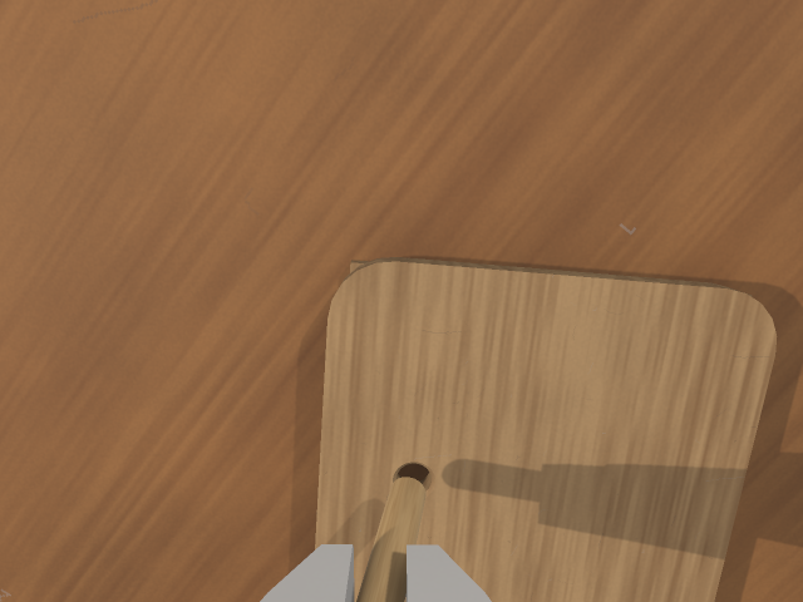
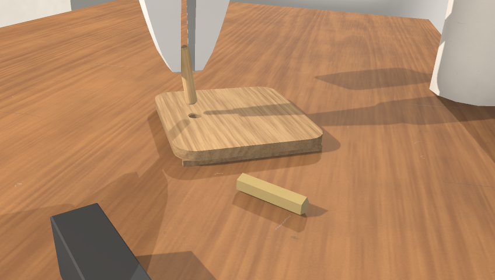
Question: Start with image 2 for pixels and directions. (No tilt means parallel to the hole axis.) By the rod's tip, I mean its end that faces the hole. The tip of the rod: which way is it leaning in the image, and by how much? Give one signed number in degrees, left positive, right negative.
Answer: -8°
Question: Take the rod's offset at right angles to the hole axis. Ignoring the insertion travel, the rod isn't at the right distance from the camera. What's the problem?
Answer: It's too far from the camera.
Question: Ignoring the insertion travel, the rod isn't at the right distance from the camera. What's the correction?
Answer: Bring it closer to the camera.
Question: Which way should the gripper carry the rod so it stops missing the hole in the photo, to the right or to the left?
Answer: It should carry it to the right.
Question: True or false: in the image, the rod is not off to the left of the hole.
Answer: False
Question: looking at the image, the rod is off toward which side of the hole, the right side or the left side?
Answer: the left side
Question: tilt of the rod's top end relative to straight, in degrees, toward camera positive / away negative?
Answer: +7°
